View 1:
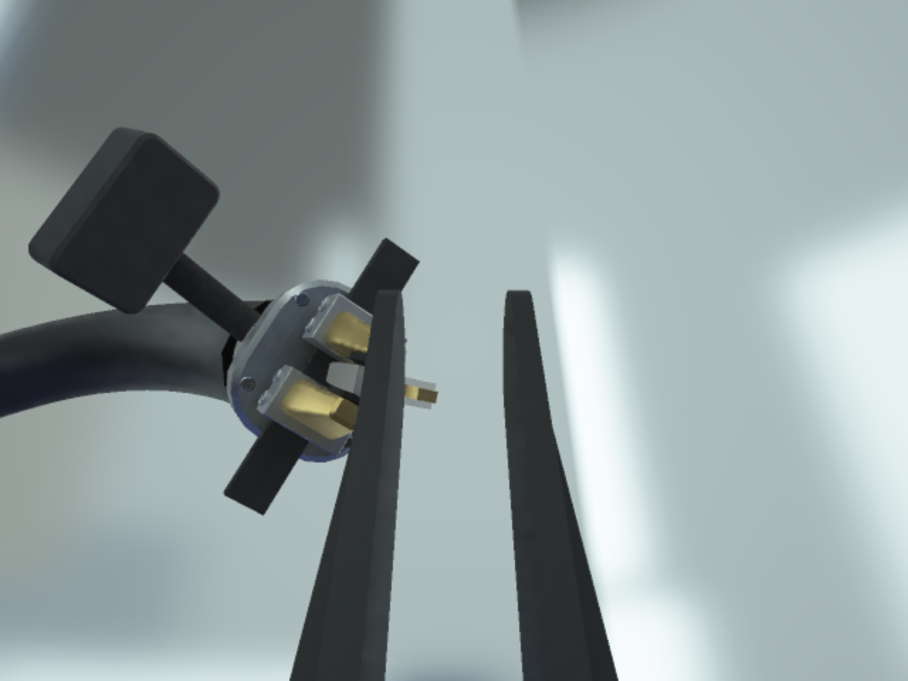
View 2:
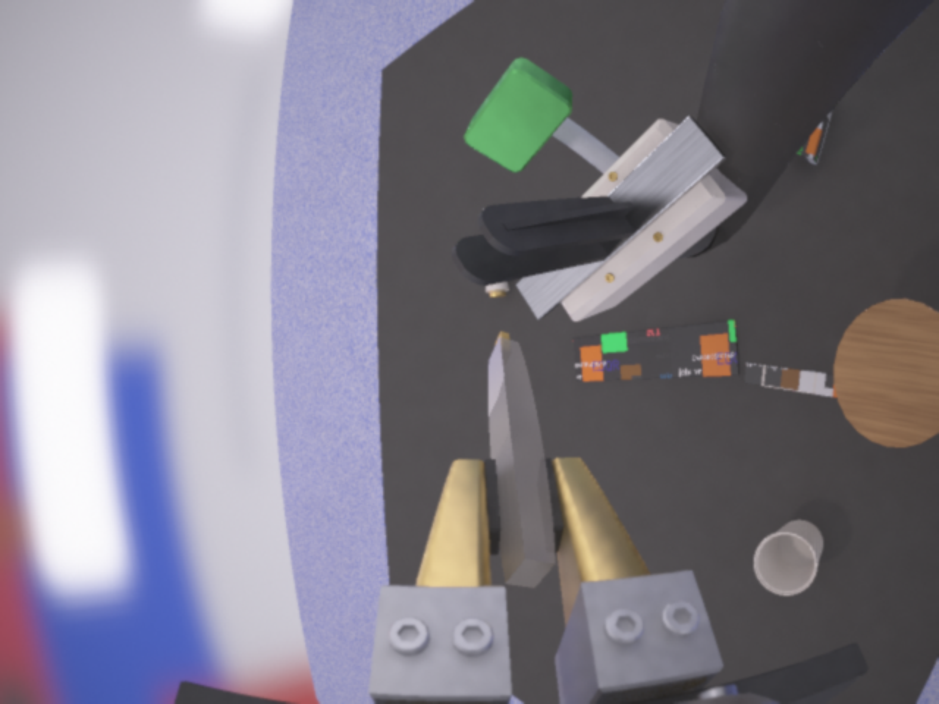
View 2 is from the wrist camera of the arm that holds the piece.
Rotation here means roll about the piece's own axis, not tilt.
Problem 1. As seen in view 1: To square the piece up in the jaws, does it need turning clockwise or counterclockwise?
clockwise

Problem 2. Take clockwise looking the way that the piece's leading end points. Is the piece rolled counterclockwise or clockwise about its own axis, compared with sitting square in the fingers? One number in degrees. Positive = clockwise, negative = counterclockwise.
20
